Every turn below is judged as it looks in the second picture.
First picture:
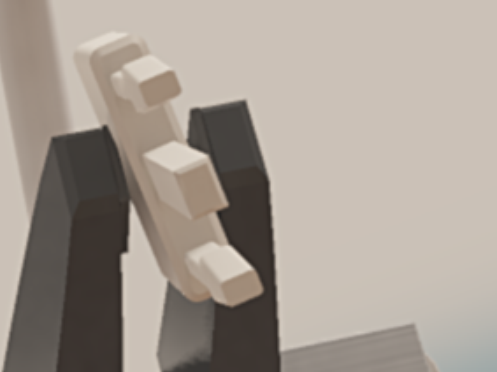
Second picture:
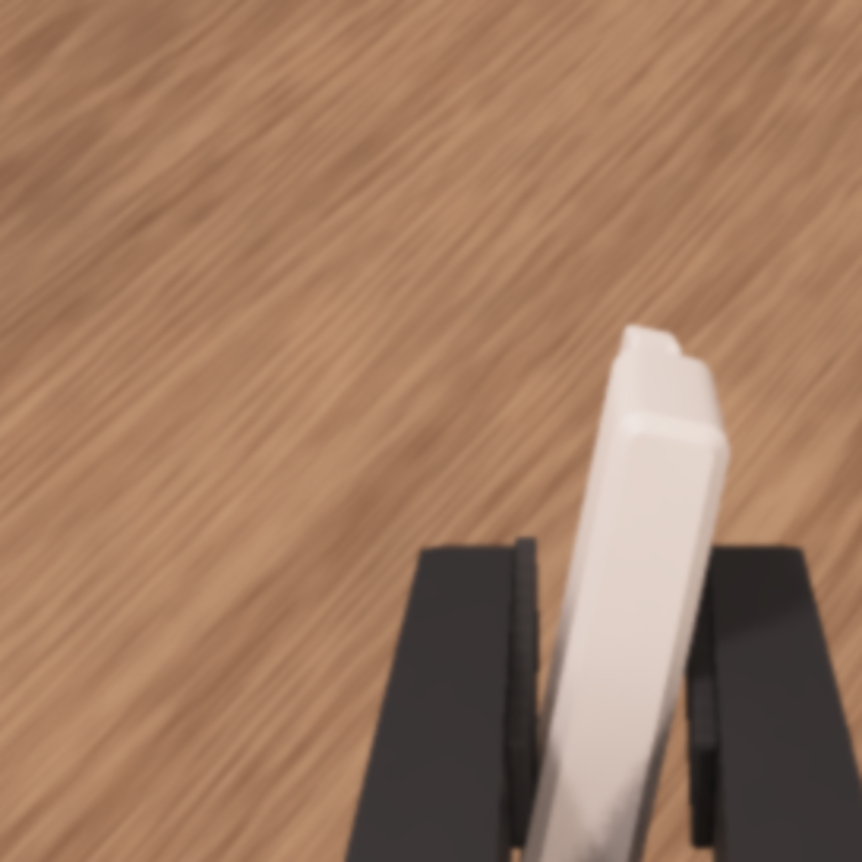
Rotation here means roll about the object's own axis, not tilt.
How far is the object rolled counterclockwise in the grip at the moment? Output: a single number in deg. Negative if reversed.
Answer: -12.0
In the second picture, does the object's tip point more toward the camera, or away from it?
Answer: Away
